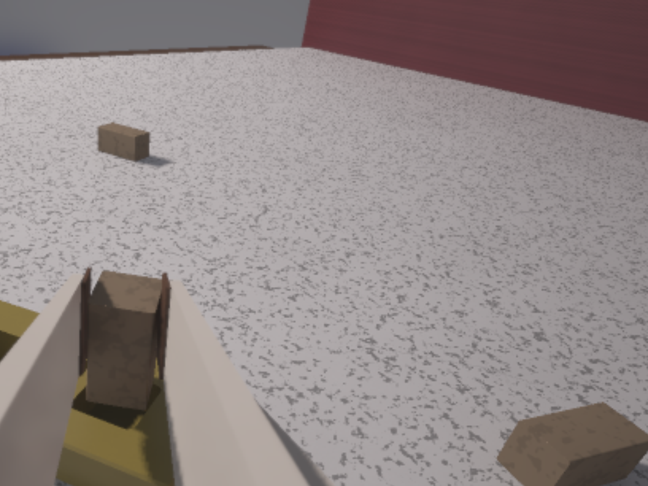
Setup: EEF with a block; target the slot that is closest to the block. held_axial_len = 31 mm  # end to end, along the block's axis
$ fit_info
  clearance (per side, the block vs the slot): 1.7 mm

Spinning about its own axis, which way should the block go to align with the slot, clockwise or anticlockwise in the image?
It should go clockwise.
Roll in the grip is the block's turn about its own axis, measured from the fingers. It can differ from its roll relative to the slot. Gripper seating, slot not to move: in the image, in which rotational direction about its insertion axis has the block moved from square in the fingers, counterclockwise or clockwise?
Clockwise
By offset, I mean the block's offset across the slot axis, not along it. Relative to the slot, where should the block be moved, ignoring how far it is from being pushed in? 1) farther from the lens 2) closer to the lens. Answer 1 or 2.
2
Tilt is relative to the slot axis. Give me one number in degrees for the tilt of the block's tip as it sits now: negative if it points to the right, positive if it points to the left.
+2°
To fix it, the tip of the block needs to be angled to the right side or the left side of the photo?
It needs to be angled to the right side.
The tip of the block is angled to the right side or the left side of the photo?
It is angled to the left side.
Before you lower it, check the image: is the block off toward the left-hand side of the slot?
No
